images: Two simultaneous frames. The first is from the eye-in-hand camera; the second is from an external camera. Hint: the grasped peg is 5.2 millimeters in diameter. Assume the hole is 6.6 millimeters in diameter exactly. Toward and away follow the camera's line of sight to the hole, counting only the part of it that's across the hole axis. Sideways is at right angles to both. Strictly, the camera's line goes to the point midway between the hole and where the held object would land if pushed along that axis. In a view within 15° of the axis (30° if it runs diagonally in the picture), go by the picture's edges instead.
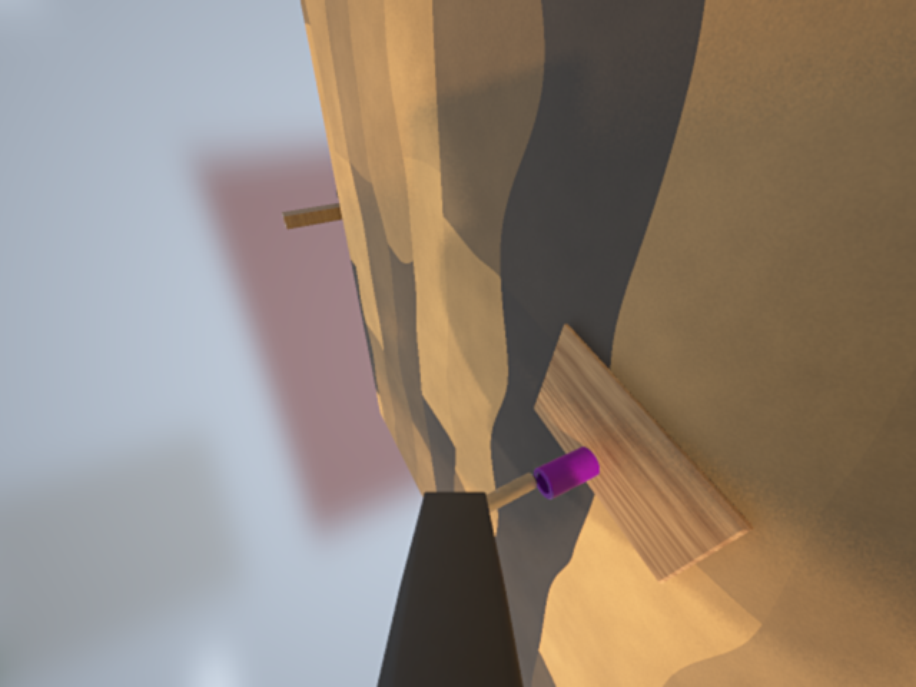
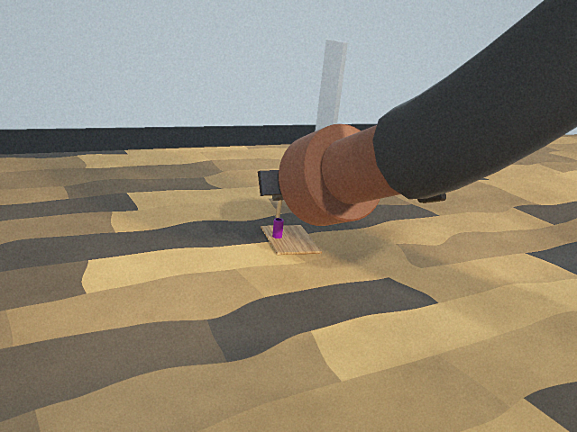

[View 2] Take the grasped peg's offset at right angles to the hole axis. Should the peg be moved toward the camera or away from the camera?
toward the camera

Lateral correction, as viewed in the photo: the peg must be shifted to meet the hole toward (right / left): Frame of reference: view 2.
Right
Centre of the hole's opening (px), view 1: (542, 484)
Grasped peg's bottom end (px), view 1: (533, 479)
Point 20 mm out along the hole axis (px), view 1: (488, 510)
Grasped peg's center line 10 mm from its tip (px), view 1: (508, 492)
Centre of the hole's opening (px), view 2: (278, 219)
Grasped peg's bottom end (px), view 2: (277, 217)
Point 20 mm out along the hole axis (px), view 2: (280, 201)
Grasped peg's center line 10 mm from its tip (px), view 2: (278, 208)
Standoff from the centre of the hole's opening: 1.2 mm
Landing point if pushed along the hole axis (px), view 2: (277, 218)
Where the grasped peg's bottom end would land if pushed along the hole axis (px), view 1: (536, 477)
